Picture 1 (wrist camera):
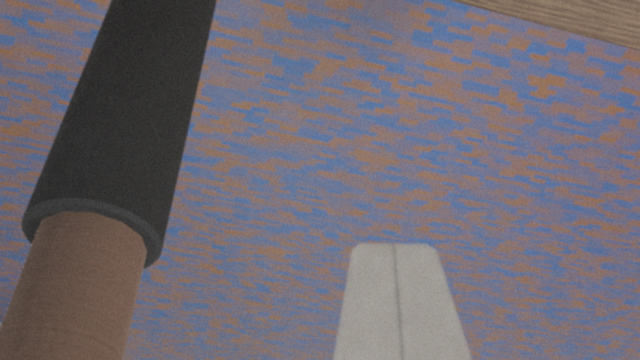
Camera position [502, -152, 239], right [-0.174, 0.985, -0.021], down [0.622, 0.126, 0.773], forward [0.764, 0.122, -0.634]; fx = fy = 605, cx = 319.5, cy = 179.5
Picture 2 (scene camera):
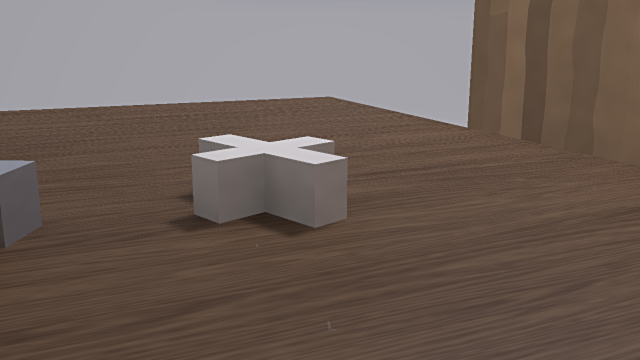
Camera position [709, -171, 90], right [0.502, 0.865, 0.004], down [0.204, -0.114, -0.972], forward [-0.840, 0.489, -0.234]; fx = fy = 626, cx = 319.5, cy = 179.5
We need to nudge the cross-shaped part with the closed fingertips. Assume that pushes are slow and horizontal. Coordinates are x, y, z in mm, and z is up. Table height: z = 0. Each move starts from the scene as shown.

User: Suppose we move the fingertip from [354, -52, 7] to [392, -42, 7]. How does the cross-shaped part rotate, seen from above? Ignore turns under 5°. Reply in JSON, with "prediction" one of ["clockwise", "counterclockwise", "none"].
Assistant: {"prediction": "none"}

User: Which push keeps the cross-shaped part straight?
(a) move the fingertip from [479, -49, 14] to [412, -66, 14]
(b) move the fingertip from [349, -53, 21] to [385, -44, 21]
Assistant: (b)
